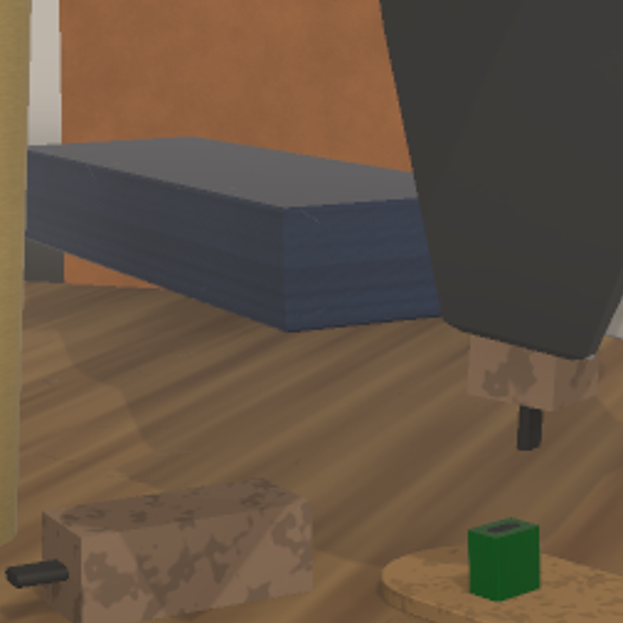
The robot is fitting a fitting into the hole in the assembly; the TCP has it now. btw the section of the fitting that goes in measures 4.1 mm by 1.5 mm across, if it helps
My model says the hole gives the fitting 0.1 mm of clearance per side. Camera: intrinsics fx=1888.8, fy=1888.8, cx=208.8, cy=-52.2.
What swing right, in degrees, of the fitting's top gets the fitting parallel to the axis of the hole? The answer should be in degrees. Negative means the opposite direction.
-5

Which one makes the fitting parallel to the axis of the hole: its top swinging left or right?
Left

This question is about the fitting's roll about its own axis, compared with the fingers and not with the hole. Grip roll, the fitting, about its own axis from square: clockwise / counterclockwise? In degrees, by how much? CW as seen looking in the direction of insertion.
Unclear from this view: somewhere between 20° clockwise and 10° counterclockwise. A closer look or another angle would help.

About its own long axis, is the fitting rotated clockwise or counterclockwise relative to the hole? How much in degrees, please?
Unclear from this view: somewhere between 5° counterclockwise and 34° counterclockwise. I'd look again from closer, or from another side.

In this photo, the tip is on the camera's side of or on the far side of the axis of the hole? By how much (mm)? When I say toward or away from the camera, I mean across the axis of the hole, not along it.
Far side, 0.5 mm

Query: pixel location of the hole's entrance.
[503, 527]

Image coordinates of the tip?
[528, 447]

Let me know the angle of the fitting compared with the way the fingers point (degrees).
5°

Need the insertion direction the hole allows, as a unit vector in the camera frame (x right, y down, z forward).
[0.02, 1.00, -0.02]

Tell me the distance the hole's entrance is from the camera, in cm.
21.0 cm

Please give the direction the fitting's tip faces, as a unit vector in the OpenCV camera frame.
[-0.07, 1.00, -0.01]

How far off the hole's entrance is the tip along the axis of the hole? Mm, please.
8.3 mm

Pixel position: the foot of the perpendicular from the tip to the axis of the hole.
[501, 448]

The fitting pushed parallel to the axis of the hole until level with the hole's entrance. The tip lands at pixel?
[530, 527]
